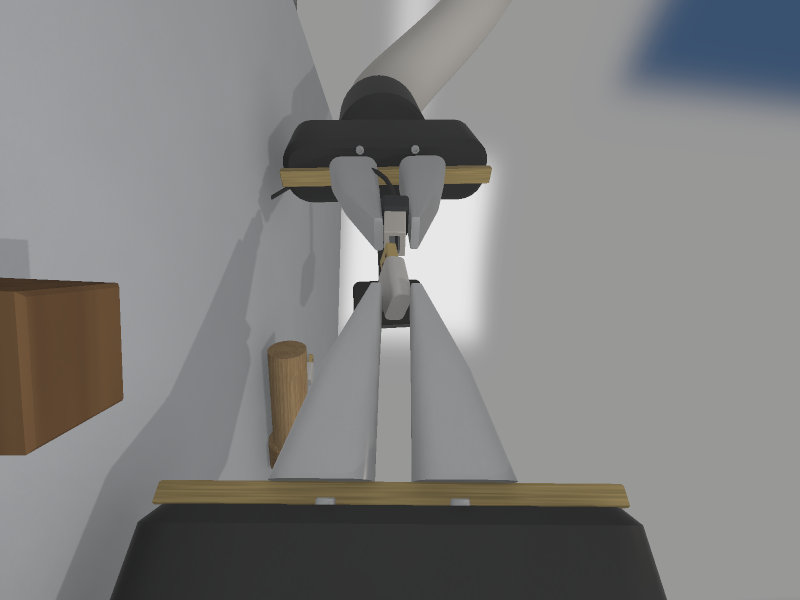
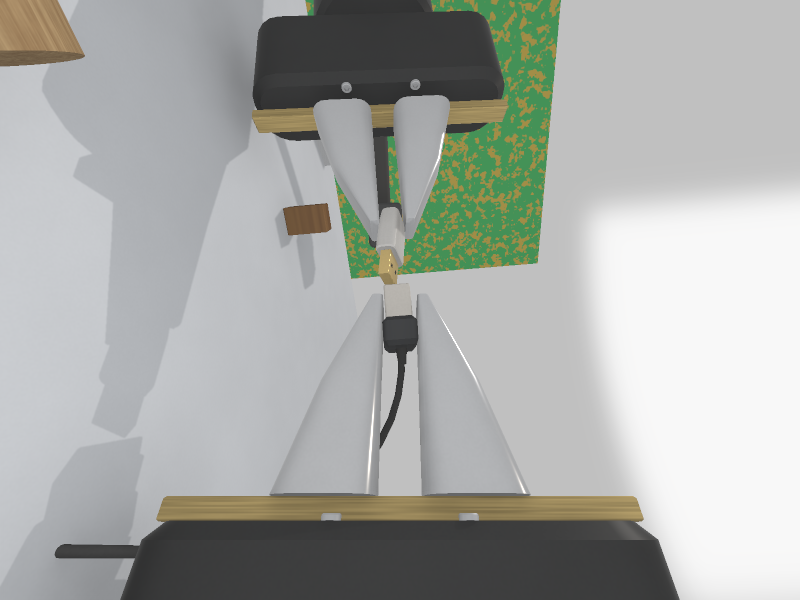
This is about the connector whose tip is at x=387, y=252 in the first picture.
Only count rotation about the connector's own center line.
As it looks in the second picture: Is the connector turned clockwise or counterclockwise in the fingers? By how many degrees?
counterclockwise, 16°
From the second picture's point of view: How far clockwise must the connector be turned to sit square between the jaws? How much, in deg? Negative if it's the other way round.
16
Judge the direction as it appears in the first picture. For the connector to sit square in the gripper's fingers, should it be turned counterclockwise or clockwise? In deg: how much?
counterclockwise, 16°
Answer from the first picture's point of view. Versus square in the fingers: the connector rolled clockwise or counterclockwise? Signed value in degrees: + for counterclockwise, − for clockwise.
-16
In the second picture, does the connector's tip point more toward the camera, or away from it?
toward
